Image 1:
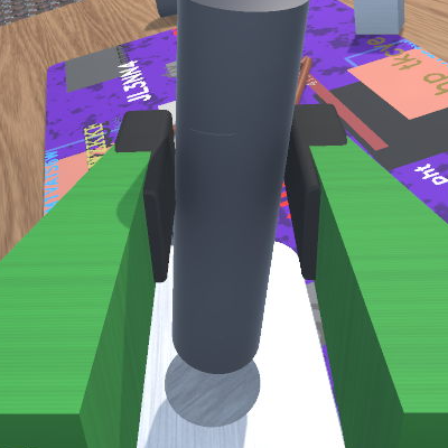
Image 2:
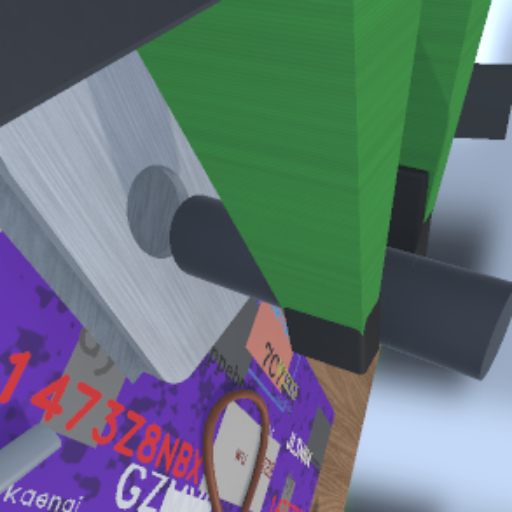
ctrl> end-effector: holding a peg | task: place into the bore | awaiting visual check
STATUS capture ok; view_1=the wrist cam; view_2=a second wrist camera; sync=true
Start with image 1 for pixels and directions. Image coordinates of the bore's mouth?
(212, 380)

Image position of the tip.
(215, 334)

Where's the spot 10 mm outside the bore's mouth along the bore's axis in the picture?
(210, 355)

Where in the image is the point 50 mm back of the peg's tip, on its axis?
(229, 173)

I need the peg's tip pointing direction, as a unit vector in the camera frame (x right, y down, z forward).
[-0.03, 0.85, 0.53]

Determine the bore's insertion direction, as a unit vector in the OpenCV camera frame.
[0.06, 0.85, 0.52]

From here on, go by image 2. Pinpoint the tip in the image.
(200, 237)

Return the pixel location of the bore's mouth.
(161, 213)

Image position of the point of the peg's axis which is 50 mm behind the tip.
(352, 286)

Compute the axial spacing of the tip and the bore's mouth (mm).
13.0 mm

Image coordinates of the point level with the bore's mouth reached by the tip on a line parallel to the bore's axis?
(164, 228)

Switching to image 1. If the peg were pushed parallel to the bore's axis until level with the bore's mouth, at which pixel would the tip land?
(217, 367)

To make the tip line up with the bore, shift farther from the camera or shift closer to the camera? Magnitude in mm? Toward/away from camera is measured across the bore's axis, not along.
Closer, 3.6 mm

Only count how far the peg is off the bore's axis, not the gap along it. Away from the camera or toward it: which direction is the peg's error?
Away from the camera.

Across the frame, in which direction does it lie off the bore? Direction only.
right

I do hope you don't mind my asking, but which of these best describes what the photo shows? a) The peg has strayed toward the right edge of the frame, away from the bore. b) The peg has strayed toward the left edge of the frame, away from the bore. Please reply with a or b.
a

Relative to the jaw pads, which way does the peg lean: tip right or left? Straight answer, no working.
Left

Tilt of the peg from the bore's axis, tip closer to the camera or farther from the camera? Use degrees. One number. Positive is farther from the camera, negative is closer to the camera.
1

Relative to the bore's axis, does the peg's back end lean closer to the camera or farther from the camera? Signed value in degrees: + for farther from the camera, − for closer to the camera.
-1

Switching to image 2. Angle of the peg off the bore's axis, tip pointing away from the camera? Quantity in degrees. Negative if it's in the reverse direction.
4

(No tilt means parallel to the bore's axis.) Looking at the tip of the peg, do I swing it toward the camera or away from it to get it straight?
Toward
